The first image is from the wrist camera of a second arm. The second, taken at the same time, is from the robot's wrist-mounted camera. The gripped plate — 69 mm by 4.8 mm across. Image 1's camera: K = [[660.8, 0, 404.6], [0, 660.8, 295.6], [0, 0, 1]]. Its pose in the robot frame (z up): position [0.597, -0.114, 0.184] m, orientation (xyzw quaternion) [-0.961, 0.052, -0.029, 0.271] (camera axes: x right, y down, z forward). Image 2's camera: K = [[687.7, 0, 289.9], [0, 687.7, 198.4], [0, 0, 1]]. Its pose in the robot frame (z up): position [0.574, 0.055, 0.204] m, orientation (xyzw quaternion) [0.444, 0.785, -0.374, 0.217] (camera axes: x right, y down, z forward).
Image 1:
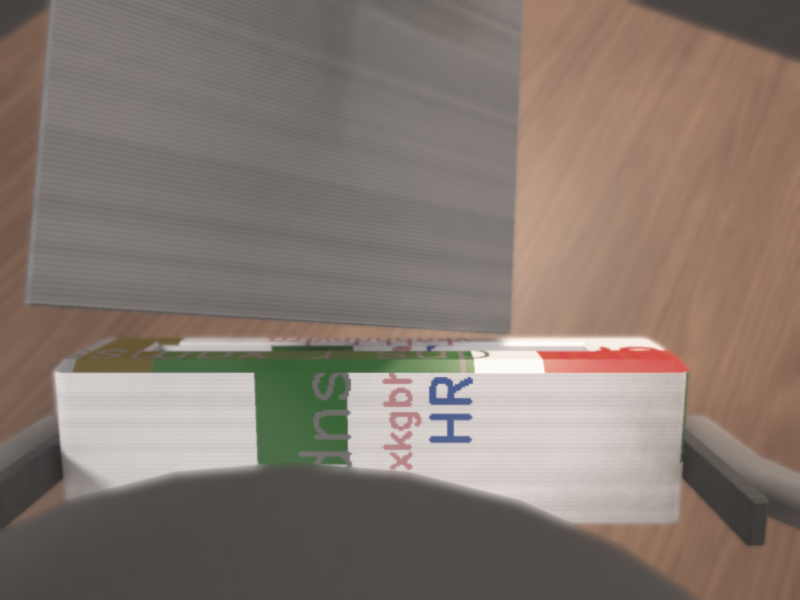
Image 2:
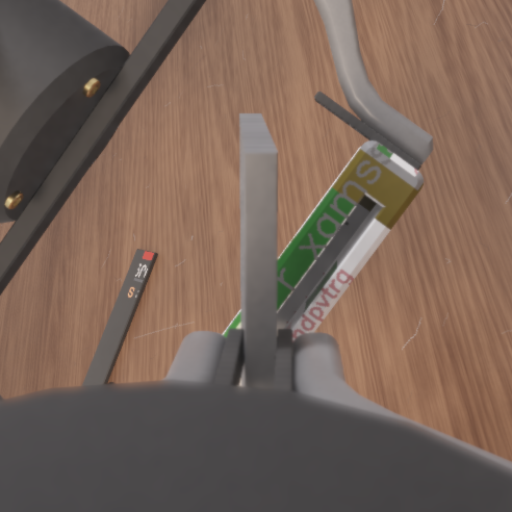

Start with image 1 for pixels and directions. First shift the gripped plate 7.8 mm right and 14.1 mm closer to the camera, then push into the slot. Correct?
Not yet. That move goes the wrong way. Swing the gripped plate's back end 3.9° left and 12.6° closer to the camera, pivoting on its leading end. Turn it 35.6° clockwise, as seen from its back end. Move the gripped plate 7.8 mm right and 14.1 mm farther from the camera. Then slide it straight in.
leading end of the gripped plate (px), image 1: (316, 322)
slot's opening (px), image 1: (370, 346)
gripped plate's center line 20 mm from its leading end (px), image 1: (324, 178)
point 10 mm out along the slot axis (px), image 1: (369, 284)
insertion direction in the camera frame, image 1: [0.00, 0.99, 0.16]
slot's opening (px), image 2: (287, 316)
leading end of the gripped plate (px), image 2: (250, 263)
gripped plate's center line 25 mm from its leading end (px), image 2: (254, 302)
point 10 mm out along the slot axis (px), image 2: (284, 326)
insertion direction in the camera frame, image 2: [0.07, -0.05, 1.00]
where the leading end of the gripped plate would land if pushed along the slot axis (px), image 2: (254, 259)
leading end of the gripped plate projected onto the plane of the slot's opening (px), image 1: (317, 371)

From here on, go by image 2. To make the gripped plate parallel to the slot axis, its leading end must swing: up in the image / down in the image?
down

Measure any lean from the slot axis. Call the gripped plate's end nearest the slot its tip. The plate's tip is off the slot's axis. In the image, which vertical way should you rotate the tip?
Down
